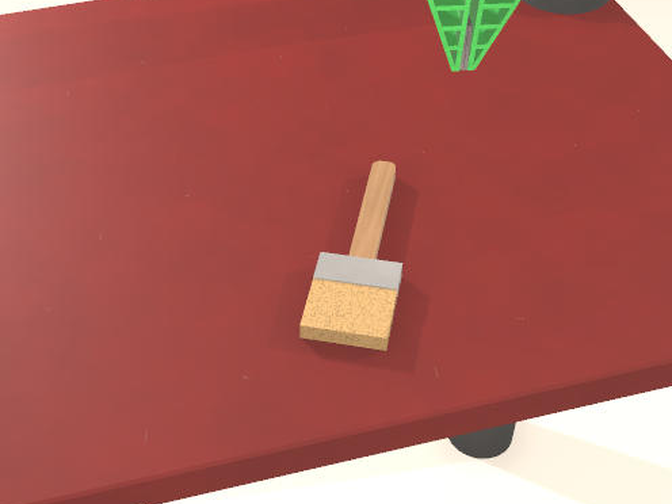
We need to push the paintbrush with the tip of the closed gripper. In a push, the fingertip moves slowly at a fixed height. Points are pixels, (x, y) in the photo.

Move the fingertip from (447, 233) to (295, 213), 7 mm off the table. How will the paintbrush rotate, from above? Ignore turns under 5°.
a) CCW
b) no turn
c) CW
a
